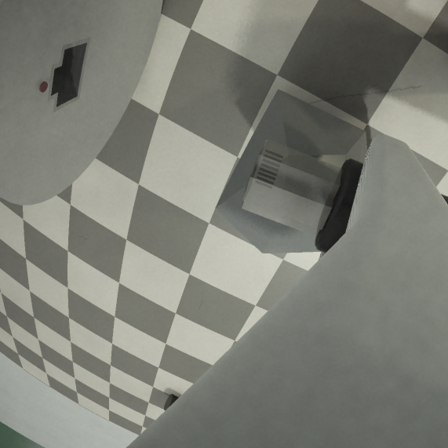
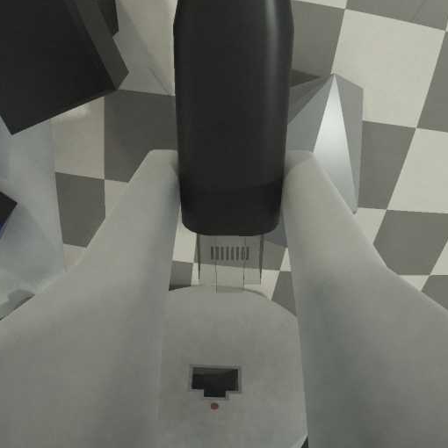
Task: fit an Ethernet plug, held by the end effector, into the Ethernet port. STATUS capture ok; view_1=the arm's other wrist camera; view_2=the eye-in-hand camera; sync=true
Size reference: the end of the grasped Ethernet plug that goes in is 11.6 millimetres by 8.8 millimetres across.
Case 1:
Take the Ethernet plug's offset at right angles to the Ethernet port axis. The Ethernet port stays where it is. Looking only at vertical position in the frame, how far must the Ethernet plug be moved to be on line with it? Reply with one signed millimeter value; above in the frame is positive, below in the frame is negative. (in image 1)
+2 mm
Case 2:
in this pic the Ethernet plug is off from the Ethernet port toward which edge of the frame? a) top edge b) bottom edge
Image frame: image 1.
b
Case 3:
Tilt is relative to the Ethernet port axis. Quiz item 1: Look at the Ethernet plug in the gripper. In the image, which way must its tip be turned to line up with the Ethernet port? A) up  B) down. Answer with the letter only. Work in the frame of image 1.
A
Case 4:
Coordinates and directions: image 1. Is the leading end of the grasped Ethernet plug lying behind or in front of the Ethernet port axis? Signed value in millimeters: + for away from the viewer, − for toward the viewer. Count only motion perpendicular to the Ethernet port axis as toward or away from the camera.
-1
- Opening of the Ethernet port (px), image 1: [70, 74]
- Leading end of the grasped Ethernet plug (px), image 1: [253, 173]
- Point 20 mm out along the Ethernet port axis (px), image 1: [147, 113]
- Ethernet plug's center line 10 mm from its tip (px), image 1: [304, 193]
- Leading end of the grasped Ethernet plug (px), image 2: [229, 273]
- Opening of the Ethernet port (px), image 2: [215, 379]
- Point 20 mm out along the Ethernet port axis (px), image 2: [218, 337]
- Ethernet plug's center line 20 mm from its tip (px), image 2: [230, 189]
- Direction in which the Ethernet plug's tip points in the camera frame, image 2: [-0.03, 0.90, 0.43]
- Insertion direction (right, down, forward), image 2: [-0.09, 0.90, 0.43]
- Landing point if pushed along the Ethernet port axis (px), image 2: [219, 383]
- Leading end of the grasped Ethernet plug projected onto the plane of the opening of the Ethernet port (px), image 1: [66, 81]
